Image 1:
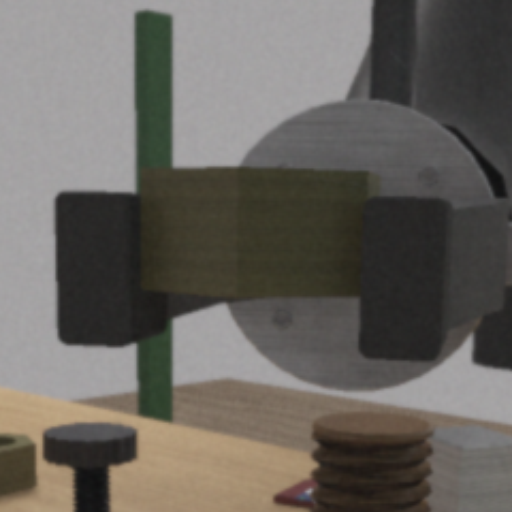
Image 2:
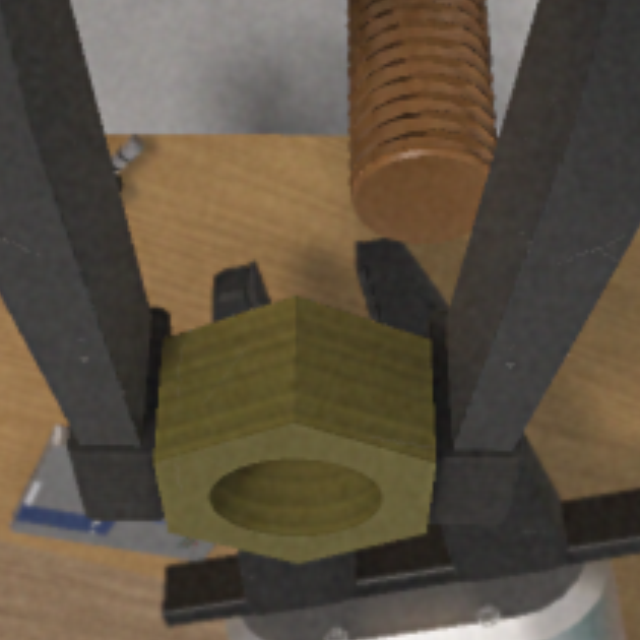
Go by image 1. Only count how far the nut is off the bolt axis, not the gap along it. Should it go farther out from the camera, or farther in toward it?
Farther out from the camera, 6.5 mm.
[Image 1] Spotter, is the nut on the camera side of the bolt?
Yes
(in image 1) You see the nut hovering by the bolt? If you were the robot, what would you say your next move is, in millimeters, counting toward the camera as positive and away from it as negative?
-6.5 mm
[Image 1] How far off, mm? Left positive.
17.3 mm
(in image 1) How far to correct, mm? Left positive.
-17.3 mm
